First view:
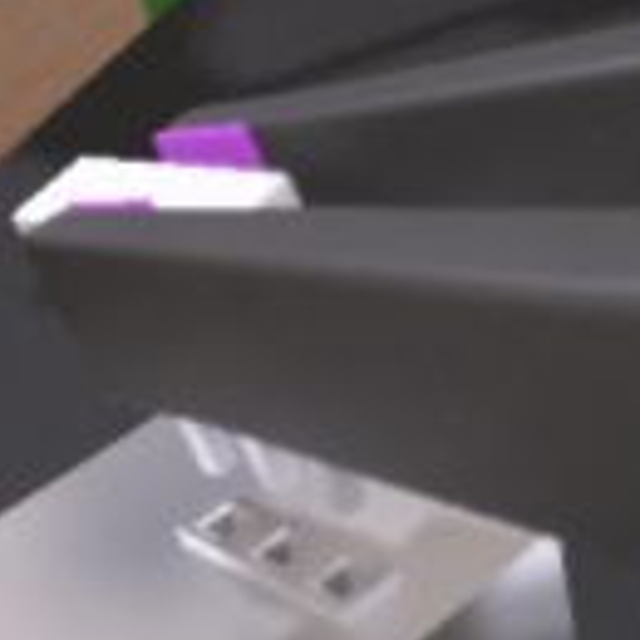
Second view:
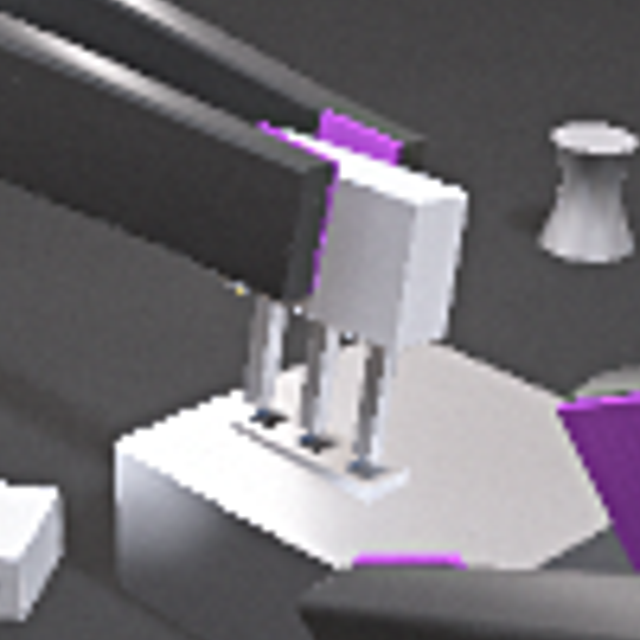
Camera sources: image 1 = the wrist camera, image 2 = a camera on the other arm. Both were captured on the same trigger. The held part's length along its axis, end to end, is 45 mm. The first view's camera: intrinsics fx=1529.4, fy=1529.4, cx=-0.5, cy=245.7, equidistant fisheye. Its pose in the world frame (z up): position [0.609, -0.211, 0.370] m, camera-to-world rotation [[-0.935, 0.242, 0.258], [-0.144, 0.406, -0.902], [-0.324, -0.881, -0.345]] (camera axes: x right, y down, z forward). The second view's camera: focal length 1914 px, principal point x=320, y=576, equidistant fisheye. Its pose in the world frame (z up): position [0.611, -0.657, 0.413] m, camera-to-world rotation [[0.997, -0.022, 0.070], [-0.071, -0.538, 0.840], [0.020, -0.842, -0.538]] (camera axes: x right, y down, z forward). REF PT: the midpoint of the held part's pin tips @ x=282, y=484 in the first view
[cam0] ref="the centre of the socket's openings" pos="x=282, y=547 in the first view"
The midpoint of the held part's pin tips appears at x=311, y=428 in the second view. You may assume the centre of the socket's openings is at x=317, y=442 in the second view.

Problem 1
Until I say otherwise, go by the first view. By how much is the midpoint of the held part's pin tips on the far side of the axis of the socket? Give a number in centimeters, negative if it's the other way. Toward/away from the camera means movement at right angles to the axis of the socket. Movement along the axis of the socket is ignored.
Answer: 0.56
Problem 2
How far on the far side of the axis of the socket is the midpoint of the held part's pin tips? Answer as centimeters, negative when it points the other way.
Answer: 0.56
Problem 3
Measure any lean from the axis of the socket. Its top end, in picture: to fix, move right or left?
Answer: right
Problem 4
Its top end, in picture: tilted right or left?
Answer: left
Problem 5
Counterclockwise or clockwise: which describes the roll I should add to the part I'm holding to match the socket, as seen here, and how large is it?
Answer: Clockwise, 4.9°.
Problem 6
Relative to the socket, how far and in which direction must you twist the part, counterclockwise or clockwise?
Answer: Twist it 4.9° clockwise.
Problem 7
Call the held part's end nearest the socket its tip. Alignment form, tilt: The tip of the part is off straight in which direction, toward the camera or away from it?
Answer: The tip is off straight by 4.2° away from the camera.
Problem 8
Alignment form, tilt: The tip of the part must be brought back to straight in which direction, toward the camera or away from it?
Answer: The tip must be brought back 4.2° toward the camera.
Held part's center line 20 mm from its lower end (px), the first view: x=224, y=365
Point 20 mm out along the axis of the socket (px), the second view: x=319, y=335
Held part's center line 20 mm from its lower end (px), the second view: x=328, y=315
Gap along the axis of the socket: 0.57 cm
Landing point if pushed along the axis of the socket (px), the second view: x=310, y=459
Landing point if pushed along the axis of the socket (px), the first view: x=292, y=519
